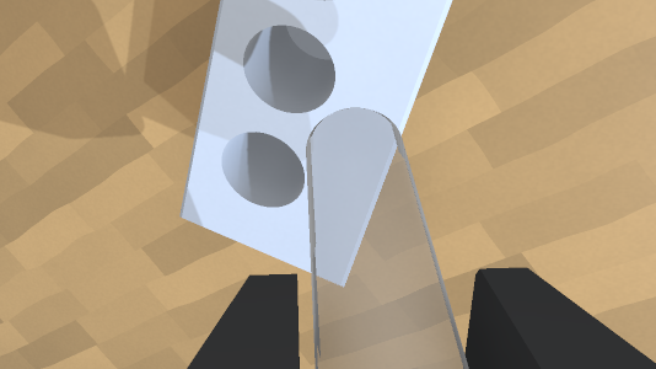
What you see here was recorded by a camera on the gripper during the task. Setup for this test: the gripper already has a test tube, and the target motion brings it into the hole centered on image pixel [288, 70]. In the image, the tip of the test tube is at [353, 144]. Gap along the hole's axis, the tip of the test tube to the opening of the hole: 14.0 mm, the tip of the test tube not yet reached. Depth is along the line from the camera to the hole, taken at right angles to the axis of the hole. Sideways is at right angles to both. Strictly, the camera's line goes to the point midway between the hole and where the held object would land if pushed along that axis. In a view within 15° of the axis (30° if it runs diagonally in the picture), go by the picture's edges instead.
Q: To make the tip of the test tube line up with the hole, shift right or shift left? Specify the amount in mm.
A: 12 mm left
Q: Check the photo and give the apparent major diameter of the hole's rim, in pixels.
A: 97
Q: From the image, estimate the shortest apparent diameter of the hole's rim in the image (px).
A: 82
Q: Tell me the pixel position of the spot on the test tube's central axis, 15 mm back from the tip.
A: [368, 237]
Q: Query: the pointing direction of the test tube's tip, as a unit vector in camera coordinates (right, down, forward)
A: [-0.02, -0.42, 0.91]
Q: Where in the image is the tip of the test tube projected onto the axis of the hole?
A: [250, 121]
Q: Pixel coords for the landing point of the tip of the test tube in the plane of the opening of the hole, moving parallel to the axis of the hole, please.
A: [377, 88]
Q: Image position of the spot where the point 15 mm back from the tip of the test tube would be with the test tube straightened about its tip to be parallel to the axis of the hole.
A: [316, 230]
